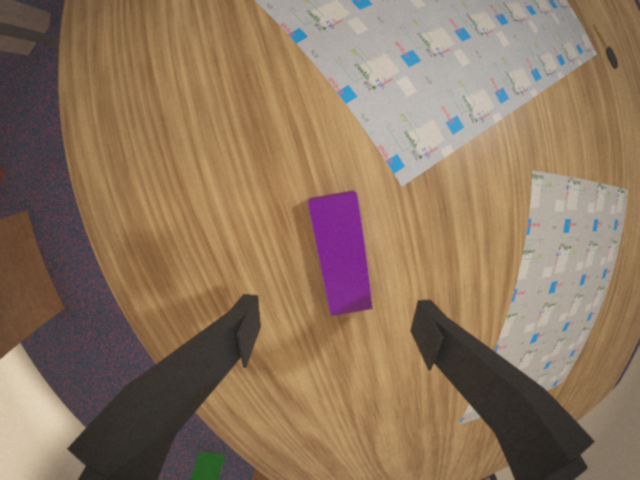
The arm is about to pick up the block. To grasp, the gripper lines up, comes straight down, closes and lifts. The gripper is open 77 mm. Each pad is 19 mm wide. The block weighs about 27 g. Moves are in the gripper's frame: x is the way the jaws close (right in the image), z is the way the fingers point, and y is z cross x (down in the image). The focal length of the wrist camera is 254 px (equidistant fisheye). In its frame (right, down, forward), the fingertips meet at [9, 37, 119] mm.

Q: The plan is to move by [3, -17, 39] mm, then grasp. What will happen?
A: It's held firmly, and lifts cleanly.

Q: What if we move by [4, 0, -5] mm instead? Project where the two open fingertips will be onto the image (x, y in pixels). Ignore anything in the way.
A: [265, 318] and [424, 321]

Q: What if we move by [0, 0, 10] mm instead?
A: [264, 301] and [407, 305]

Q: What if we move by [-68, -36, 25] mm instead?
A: [162, 224] and [285, 228]

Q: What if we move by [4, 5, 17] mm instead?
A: [273, 303] and [408, 306]

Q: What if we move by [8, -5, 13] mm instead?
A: [280, 292] and [422, 295]

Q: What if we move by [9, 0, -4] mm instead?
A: [276, 317] and [431, 319]
